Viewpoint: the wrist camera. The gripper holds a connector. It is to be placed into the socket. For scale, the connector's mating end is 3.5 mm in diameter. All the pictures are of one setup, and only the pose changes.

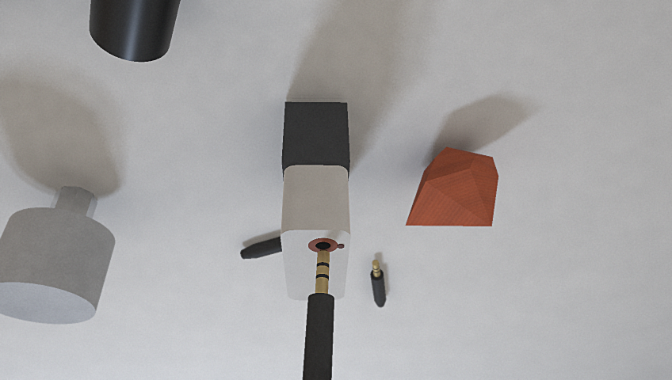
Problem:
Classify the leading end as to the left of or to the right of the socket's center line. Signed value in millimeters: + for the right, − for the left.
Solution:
0.2
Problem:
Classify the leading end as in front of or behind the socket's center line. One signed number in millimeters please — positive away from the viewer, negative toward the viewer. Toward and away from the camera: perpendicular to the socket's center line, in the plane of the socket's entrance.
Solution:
2.5
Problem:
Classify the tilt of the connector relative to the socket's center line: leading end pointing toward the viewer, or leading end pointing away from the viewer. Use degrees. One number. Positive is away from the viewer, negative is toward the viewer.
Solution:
0.1
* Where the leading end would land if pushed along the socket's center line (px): (323, 249)
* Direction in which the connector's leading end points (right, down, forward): [0.03, -0.81, 0.59]

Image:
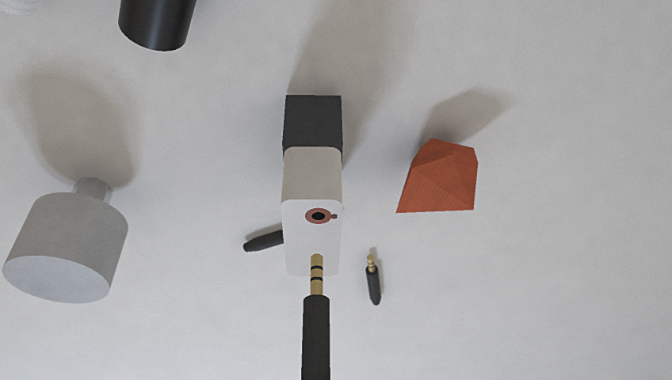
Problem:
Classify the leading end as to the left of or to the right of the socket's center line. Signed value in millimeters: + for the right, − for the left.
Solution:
-0.3
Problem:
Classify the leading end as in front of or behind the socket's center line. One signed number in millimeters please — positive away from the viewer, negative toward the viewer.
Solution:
-3.0
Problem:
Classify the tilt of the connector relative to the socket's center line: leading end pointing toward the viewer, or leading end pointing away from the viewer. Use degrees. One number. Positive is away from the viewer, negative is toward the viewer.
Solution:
0.1
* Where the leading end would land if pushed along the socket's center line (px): (317, 210)
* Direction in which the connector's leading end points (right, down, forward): [-0.02, -0.77, 0.64]

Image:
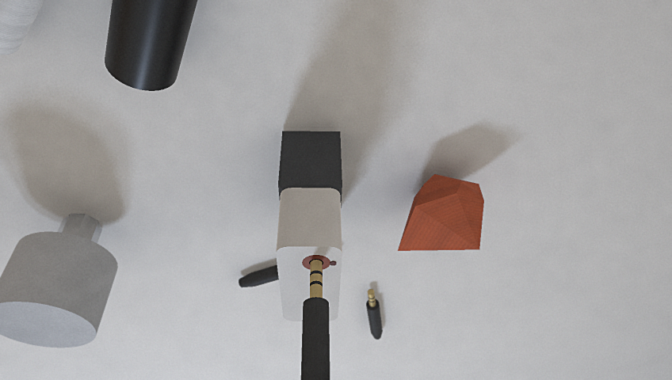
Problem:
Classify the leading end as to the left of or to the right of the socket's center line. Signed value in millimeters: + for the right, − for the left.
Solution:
0.0
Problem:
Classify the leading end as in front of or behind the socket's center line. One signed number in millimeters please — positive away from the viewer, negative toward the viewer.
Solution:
-1.3
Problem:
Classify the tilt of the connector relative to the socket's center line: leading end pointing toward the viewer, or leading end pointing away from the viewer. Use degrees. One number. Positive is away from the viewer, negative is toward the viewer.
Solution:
3.2
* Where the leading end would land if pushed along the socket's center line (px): (316, 260)
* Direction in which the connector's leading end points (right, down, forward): [-0.02, -0.71, 0.70]

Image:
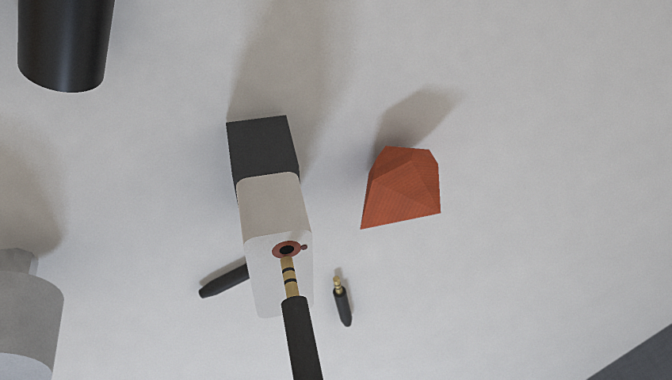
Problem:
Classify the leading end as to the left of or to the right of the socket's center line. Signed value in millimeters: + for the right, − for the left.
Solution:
-0.6
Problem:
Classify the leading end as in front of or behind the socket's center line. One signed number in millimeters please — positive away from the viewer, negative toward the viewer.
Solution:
2.6
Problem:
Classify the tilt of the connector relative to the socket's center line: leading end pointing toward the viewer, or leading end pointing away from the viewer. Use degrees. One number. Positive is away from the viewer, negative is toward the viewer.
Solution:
-2.5
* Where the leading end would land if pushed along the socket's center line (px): (285, 255)
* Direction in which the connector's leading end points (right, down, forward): [-0.22, -0.76, 0.61]
